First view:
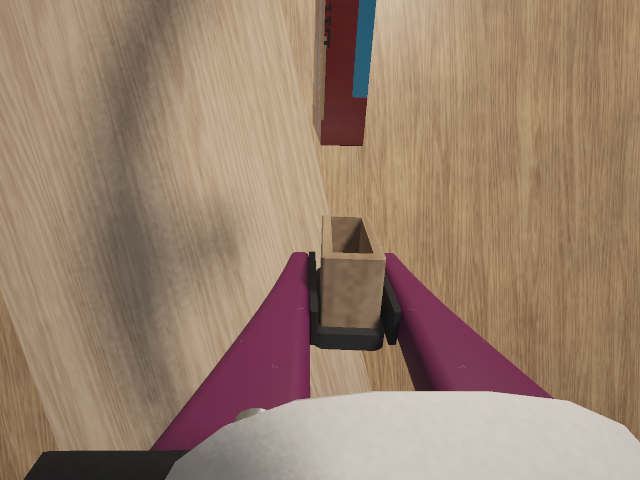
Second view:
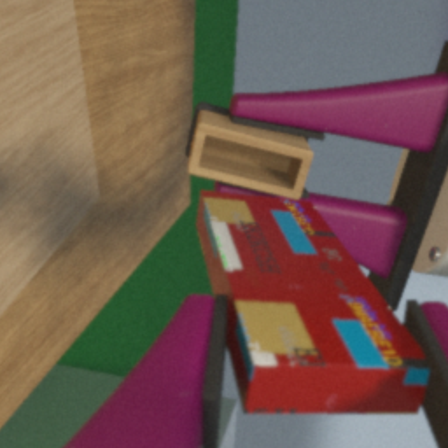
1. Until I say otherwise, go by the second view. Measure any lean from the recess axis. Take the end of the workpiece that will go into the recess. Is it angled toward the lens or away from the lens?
Toward the lens
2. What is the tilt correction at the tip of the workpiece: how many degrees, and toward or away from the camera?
3° away from the camera
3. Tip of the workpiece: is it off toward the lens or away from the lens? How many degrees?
Toward the lens, 3°
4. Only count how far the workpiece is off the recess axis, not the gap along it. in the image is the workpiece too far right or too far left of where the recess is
too far left
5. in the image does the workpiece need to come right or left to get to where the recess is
right
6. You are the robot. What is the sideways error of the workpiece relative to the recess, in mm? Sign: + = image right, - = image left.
-1.7 mm
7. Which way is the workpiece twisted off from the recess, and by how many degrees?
Counterclockwise, 6°
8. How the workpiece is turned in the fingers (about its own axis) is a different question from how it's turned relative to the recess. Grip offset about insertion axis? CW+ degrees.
+8°
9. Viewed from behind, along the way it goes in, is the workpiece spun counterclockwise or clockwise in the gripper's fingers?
clockwise
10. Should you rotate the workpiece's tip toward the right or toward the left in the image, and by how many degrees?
Toward the right, 7°
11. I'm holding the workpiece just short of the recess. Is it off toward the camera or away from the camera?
It's off away from the camera.
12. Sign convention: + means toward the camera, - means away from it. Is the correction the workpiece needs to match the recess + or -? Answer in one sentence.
The correction is +.
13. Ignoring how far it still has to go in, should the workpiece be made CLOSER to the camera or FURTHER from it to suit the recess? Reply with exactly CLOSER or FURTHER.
CLOSER
